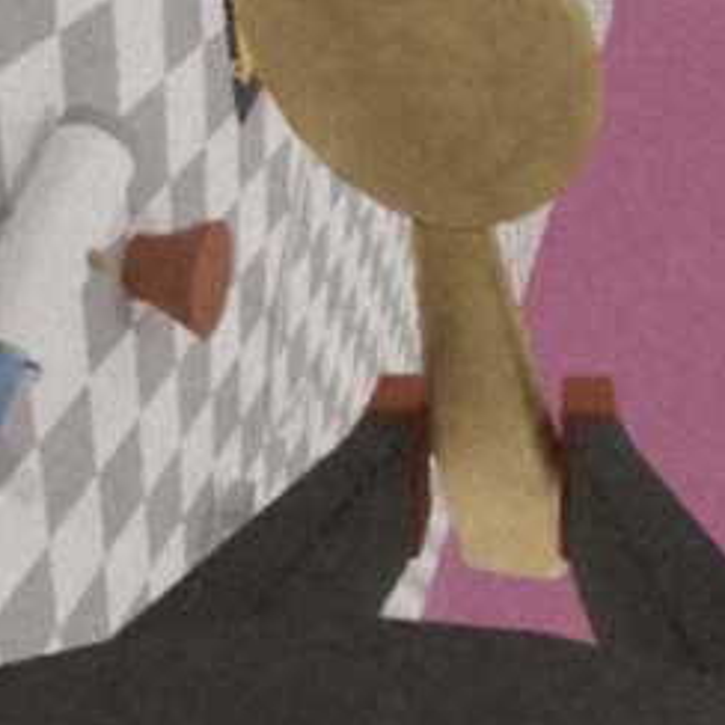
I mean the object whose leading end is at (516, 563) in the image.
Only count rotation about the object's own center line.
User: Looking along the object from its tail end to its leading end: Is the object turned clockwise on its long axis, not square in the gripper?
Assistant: Yes

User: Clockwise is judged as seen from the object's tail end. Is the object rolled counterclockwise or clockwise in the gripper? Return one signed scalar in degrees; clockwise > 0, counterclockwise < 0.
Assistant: 9

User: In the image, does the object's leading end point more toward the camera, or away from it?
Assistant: Away
